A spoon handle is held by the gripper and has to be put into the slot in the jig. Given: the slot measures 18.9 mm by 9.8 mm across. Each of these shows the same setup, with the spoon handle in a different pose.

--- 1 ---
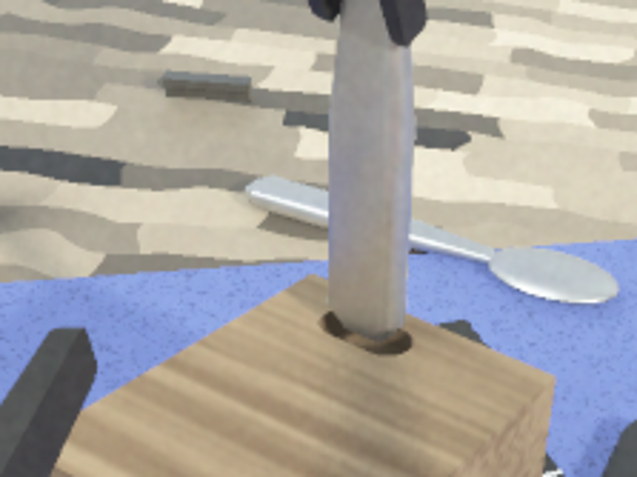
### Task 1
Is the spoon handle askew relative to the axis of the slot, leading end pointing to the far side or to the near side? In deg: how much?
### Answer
0.0 deg

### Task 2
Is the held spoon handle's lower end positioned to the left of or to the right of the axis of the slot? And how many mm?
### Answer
0.0 mm

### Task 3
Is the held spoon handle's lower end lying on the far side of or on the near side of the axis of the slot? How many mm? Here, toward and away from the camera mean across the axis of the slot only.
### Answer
0.0 mm

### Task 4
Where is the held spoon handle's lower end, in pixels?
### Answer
(366, 329)

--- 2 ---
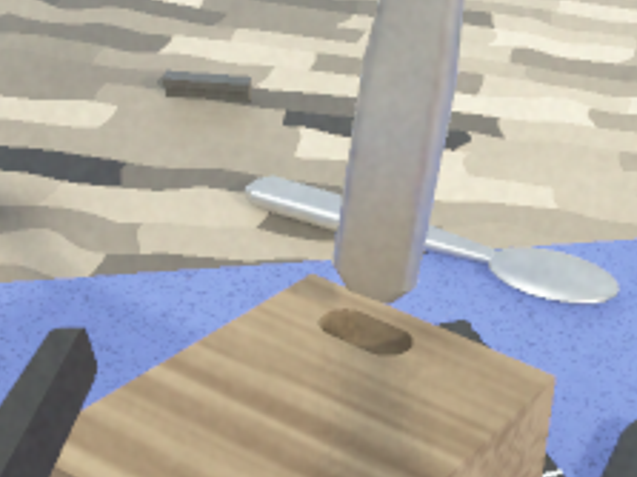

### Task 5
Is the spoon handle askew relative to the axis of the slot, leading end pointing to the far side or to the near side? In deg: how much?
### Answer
Near side, 1.9 deg

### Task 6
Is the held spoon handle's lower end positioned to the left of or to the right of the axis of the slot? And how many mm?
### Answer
Right, 0.7 mm

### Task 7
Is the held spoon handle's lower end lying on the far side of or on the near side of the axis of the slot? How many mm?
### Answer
Near side, 2.2 mm

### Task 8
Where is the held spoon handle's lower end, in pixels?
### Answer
(371, 292)
